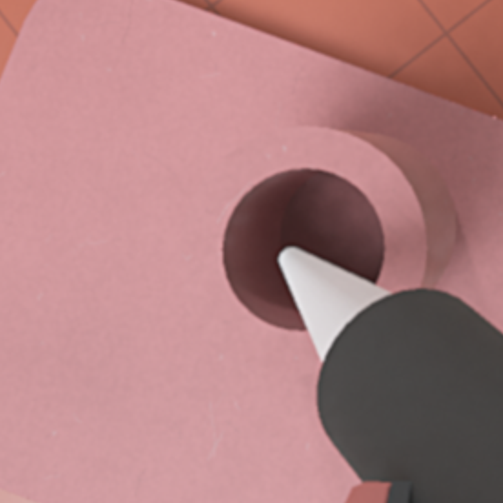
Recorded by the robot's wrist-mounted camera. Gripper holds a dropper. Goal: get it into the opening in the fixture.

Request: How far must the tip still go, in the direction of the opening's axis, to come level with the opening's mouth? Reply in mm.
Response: Can't tell exactly when looking along the axis: roughly 0 to 10 mm. A look from the side would help.
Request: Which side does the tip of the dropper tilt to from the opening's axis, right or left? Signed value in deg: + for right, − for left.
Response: -28
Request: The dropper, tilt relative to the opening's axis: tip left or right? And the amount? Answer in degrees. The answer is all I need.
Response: left, 28 deg
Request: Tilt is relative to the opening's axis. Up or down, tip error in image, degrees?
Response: Up 14°
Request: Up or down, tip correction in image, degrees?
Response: Down 14°
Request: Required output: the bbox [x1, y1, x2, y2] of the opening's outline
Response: [221, 168, 385, 331]
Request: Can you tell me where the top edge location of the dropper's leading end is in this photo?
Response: [291, 247]
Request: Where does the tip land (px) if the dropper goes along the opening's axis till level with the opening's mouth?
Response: [292, 257]
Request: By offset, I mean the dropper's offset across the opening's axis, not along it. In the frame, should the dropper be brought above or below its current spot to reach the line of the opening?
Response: Above
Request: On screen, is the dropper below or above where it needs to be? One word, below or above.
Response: below
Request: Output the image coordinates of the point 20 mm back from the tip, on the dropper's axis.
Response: [361, 330]
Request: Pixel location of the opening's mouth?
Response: [303, 249]
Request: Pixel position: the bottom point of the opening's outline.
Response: [301, 331]
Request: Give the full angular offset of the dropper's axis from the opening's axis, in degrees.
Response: 32 deg
